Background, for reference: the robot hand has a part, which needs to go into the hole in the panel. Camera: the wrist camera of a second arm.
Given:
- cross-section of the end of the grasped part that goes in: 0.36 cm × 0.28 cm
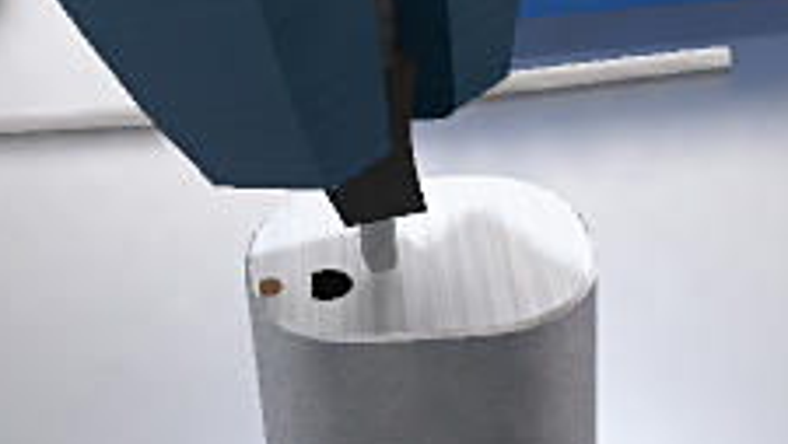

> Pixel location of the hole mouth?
(327, 284)
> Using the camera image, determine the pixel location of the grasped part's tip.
(377, 263)
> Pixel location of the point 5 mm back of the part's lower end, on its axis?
(373, 212)
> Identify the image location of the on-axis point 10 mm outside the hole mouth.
(318, 187)
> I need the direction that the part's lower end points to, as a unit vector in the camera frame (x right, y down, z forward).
[0.09, 0.95, 0.31]
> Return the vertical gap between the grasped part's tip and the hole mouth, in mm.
1 mm
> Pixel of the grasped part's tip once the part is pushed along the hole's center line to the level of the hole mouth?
(378, 272)
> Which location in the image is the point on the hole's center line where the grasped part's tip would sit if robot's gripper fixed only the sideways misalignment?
(326, 274)
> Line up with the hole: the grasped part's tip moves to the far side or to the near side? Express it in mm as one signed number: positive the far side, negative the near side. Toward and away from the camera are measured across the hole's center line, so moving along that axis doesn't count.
-1
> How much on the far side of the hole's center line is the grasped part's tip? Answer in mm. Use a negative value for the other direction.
1
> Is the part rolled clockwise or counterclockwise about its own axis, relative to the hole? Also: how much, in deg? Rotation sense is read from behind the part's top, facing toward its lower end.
Hard to tell from this view: somewhere between 10 degrees clockwise and 23 degrees counterclockwise. I'd look again from closer, or from another side.
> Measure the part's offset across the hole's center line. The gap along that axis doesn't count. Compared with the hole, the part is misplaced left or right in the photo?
Right
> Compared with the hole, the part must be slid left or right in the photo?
Left
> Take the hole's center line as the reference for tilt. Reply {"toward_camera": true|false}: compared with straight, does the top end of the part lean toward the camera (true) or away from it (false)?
{"toward_camera": false}
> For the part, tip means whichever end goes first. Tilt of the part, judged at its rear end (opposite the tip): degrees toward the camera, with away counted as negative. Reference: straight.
-6°
